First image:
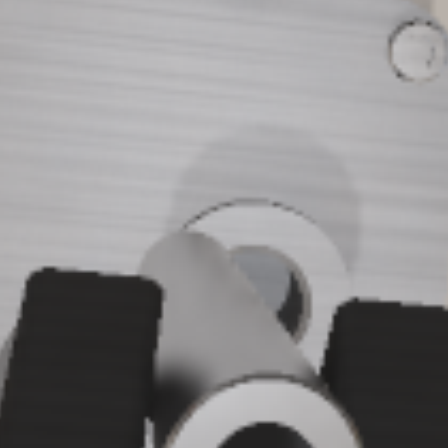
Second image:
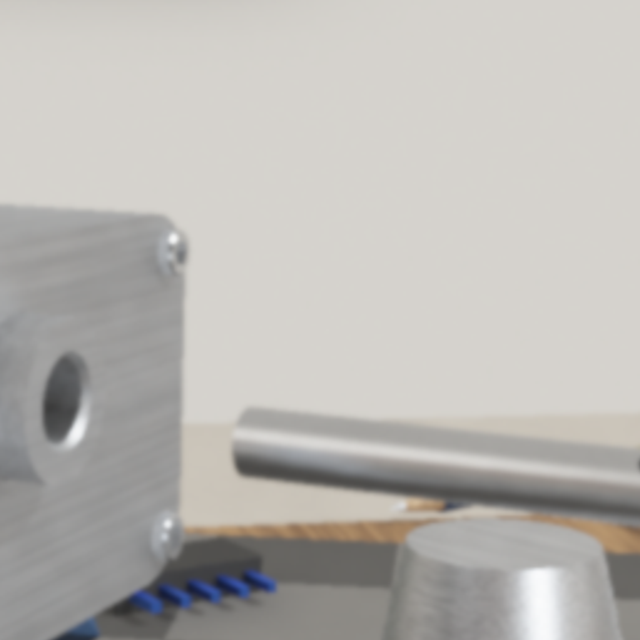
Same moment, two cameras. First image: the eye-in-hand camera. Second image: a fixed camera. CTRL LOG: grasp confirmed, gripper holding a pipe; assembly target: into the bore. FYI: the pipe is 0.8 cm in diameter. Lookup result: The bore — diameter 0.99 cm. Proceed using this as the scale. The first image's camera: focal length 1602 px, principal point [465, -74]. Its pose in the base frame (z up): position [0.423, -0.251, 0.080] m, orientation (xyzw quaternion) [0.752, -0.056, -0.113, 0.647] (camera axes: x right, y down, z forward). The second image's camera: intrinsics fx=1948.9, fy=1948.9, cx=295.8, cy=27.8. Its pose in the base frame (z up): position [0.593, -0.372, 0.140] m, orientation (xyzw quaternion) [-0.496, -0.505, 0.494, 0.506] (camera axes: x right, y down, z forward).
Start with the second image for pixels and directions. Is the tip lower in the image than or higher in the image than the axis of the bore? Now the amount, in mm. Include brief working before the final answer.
Tip at [247, 441], bore at [67, 401]
Gap along the axis ≈ 20.0 mm
Pushed straight in, it lands at [92, 424]
Its miss has a component of 20.2 px down in the image
Scale that way ≈ 8.78 px/mm
Offset = 20.2 / 8.78 = 2.3 mm
Answer: 2.3 mm lower

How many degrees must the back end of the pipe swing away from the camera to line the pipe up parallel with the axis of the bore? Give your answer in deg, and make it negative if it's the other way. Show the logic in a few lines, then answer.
Tip at [247, 441]
30 mm back along its center line: [497, 470]
If it were straight, that would be at [501, 469]
The difference has a component of 4.1 px towards the camera
At about 2.55 px/mm, that's 4.1 / 2.55 = 1.6 mm
Its back end leans asin(1.6 / 30) = 3° that way, so its tip points away from the camera
Answer: 3

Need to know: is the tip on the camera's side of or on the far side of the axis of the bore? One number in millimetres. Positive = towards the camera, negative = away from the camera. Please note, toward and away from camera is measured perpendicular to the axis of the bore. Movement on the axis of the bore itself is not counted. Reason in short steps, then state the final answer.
Tip at [247, 441], bore at [67, 401]
Gap along the axis ≈ 20.0 mm
Pushed straight in, it lands at [92, 424]
Its miss has a component of 28.1 px away from the camera
Scale that way ≈ 4.04 px/mm
Offset = 28.1 / 4.04 = 7.0 mm
Answer: -7.0
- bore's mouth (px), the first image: [250, 306]
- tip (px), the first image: [186, 280]
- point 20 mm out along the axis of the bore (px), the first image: [257, 334]
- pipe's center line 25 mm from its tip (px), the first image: [201, 320]
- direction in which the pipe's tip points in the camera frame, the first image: [-0.21, 0.11, 0.97]
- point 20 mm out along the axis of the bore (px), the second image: [225, 418]
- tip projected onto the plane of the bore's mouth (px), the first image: [188, 259]
